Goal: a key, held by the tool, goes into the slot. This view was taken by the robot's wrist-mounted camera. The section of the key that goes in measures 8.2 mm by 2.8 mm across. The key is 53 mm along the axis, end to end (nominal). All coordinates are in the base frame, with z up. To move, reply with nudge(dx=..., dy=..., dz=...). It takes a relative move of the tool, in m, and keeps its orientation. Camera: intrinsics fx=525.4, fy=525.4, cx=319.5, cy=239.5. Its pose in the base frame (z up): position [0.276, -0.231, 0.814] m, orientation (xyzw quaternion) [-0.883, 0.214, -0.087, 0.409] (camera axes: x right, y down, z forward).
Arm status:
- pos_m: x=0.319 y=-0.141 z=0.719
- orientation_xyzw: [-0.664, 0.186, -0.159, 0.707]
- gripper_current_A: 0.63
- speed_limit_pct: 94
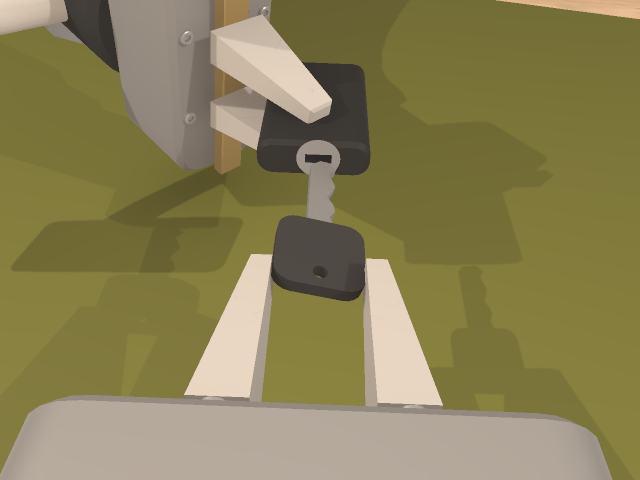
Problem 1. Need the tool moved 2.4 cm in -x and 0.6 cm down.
nudge(dx=-0.024, dy=0.000, dz=-0.006)
